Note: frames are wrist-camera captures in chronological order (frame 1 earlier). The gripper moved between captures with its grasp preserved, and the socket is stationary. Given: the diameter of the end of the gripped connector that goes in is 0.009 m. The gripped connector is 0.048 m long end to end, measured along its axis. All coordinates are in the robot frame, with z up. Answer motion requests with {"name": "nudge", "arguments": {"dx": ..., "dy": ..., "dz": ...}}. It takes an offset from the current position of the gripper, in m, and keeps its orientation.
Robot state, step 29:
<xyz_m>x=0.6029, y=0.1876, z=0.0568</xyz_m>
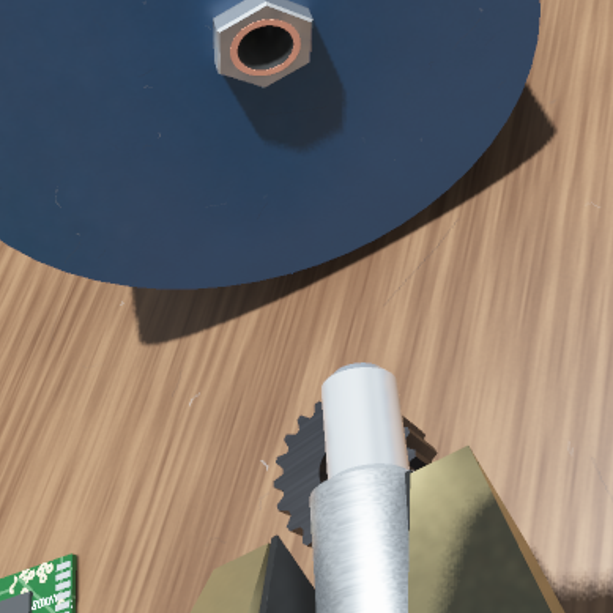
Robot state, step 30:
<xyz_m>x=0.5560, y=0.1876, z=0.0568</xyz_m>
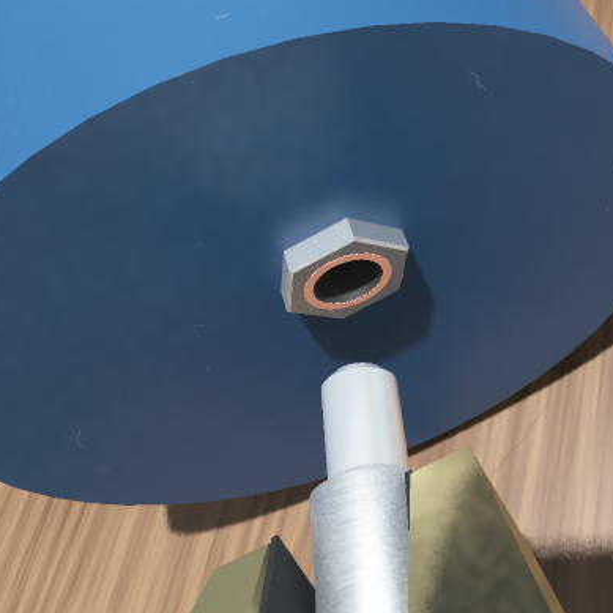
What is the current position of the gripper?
x=0.5560, y=0.1876, z=0.0568
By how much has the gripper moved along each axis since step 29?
x=-0.0469, y=0.0000, z=0.0000
